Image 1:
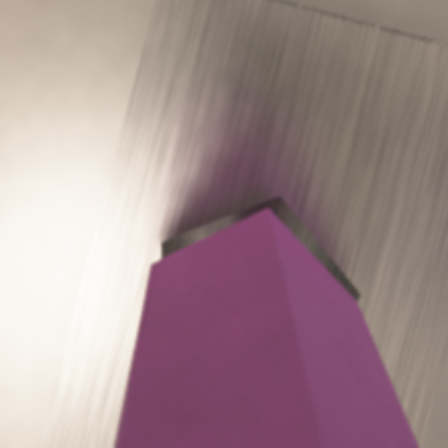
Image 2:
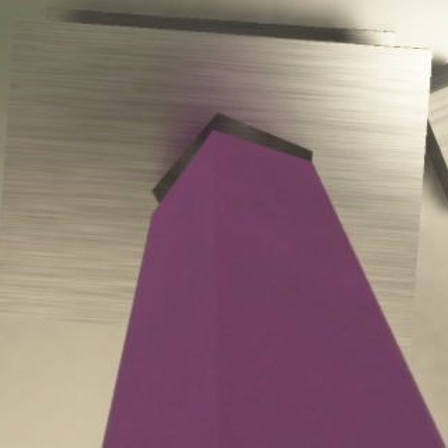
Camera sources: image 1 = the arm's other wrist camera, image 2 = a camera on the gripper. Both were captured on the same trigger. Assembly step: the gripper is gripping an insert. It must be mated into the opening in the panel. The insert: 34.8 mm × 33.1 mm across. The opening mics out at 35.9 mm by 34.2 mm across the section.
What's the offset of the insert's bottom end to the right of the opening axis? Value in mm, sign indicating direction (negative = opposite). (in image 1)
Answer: -1.1
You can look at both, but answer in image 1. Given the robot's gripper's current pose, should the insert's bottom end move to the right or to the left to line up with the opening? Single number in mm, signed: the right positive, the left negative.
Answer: 1.1
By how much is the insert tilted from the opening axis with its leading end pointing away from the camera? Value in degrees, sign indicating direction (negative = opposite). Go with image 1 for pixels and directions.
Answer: 0
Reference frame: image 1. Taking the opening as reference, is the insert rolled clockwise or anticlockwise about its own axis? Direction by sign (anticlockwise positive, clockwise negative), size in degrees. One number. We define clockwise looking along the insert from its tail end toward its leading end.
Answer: 4
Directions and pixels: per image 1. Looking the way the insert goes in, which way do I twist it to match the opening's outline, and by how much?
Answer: Clockwise, 4°
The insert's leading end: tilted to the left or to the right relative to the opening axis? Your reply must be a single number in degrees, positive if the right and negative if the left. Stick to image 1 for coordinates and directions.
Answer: 0
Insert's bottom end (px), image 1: (247, 316)
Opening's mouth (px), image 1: (252, 301)
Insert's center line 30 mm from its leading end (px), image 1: (258, 420)
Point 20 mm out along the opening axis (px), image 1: (259, 358)
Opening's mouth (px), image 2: (238, 197)
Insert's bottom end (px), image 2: (240, 214)
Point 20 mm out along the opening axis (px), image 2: (243, 239)
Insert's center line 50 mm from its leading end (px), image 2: (258, 375)
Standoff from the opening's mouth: 6.1 mm
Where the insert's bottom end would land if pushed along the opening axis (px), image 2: (239, 202)
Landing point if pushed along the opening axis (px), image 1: (246, 301)
